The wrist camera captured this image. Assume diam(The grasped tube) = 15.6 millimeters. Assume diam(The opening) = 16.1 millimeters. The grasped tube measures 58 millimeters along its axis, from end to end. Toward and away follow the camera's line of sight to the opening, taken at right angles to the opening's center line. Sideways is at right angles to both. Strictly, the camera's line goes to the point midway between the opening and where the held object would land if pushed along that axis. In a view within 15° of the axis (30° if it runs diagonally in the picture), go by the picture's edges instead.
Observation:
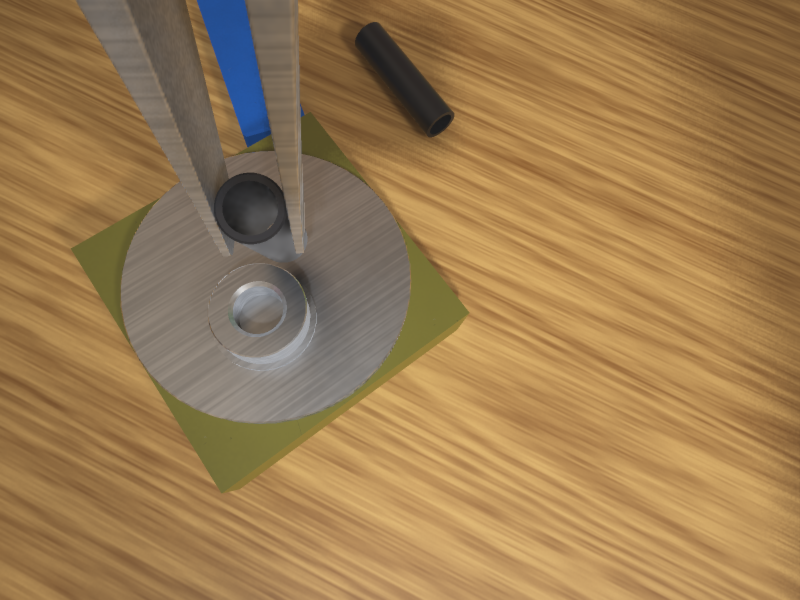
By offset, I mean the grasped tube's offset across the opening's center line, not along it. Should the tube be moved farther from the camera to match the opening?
No

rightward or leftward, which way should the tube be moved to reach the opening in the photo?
leftward

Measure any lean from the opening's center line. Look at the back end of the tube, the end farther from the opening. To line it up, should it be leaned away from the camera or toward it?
Away

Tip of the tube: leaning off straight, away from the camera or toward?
Away
